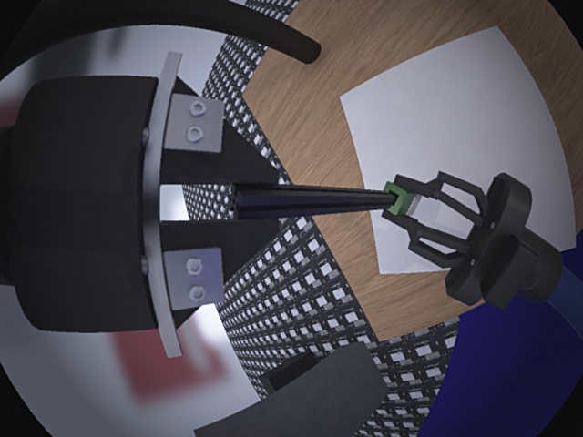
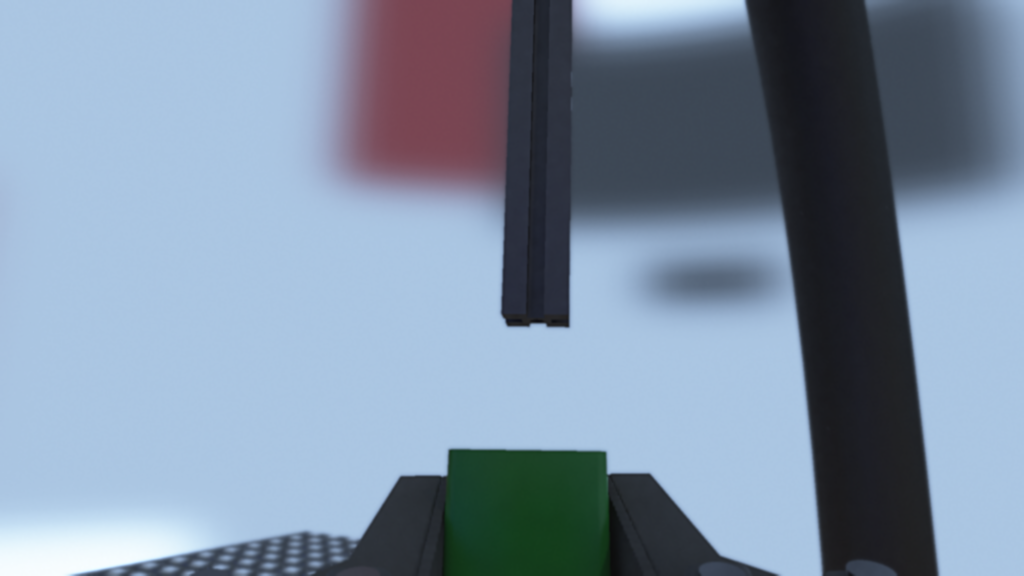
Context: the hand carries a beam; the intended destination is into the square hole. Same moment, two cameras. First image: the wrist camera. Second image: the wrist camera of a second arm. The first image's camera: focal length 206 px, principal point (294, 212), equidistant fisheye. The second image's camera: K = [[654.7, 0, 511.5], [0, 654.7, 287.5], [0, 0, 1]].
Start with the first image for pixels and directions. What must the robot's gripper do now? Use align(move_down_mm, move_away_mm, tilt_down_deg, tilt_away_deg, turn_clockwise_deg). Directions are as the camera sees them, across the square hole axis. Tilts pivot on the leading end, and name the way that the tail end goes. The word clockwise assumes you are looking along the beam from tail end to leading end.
align(-1.8, 6.6, -1, 4, -2)

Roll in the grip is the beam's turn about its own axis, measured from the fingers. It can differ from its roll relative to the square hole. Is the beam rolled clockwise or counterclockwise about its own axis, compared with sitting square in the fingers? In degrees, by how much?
Clockwise, 32°
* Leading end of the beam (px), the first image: (387, 199)
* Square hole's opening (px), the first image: (391, 197)
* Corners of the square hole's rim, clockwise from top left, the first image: (389, 189), (399, 195), (393, 206), (384, 200)
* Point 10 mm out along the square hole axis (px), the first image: (386, 197)
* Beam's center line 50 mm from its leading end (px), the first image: (351, 199)
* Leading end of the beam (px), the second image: (536, 321)
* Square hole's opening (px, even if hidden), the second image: (529, 455)
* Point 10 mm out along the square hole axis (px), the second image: (529, 390)
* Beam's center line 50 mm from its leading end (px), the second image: (542, 34)
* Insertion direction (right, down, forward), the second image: [-0.02, 0.95, -0.32]
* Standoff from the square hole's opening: 19.5 mm
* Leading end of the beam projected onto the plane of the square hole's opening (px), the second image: (535, 452)
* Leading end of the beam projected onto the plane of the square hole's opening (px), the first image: (398, 200)

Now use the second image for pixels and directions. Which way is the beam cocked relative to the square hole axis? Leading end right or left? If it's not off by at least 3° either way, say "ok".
ok

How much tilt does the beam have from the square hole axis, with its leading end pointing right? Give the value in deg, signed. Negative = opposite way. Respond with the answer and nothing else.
-1
